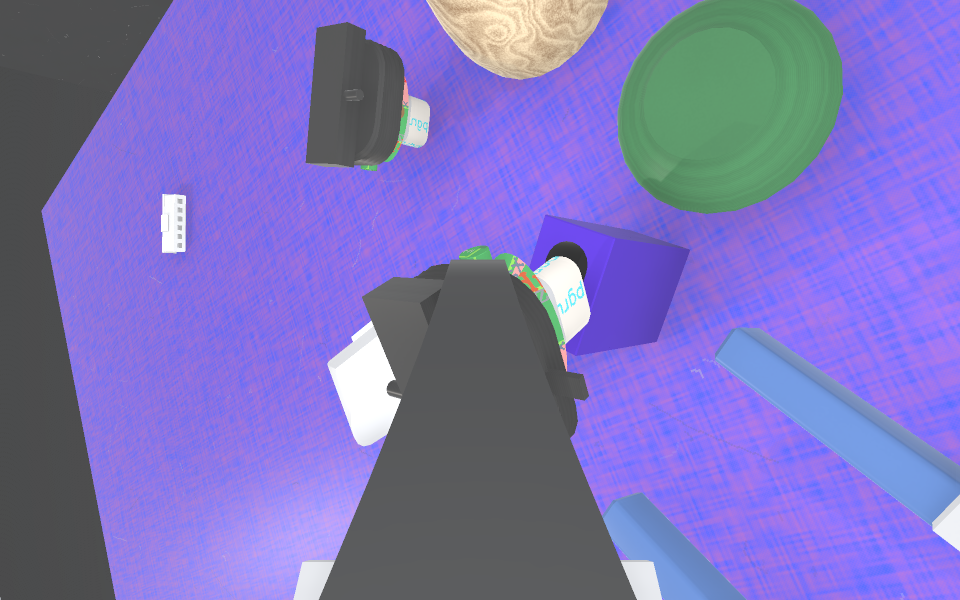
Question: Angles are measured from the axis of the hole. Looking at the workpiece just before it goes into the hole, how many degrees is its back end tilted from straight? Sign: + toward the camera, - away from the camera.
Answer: -8°
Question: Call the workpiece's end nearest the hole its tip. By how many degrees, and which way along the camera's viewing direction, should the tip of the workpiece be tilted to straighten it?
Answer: 8° away from the camera
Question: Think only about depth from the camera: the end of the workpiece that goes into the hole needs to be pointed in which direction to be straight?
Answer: Away from the camera
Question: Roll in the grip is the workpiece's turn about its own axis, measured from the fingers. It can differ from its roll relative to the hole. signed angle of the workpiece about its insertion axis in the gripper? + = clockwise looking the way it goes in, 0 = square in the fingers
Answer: -22°
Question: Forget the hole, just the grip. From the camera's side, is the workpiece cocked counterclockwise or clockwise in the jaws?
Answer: counterclockwise
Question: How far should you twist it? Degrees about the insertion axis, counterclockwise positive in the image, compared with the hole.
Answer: -19
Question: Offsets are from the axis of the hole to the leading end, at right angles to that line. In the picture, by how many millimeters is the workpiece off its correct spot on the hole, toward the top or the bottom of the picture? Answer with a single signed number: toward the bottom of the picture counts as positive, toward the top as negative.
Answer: +1.9 mm
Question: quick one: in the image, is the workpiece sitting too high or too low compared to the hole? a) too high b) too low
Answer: b
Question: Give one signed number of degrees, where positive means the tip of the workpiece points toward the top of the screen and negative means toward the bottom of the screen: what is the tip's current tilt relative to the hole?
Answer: 28
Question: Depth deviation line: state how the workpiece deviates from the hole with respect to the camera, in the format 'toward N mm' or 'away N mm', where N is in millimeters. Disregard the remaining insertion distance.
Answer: toward 6.1 mm
